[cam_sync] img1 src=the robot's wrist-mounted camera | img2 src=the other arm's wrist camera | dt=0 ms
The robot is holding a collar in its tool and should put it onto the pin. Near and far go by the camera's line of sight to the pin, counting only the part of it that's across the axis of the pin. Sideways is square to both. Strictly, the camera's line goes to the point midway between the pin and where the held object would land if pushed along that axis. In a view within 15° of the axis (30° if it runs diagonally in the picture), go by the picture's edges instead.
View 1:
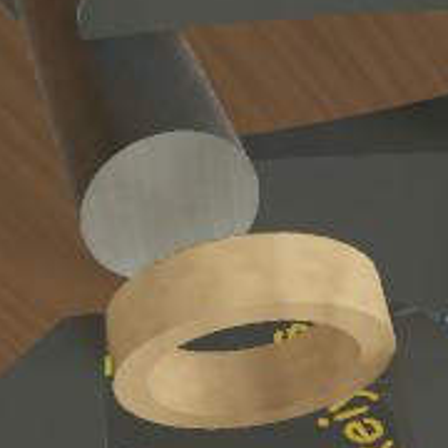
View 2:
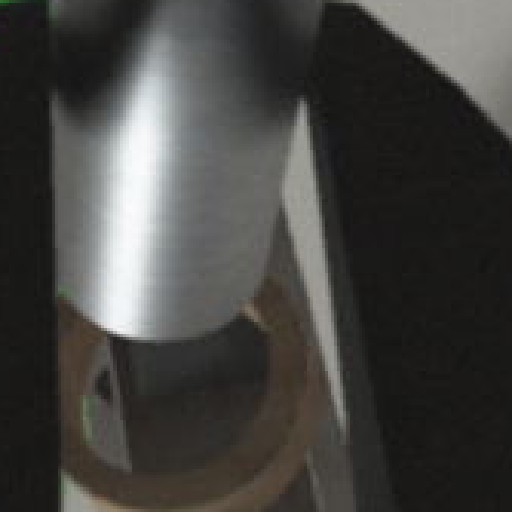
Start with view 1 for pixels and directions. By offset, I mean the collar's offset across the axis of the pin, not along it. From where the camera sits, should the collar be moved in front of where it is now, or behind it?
in front

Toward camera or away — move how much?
2 mm toward the camera.

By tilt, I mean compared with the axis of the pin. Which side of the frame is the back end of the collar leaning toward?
Left

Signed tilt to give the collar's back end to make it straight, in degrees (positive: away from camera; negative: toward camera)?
-18°

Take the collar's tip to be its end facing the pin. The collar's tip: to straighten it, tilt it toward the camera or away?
Away, by 18°.

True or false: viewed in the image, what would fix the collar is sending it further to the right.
False

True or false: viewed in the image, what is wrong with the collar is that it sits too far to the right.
True

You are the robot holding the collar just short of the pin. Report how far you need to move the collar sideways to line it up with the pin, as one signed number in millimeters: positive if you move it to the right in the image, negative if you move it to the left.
-3 mm
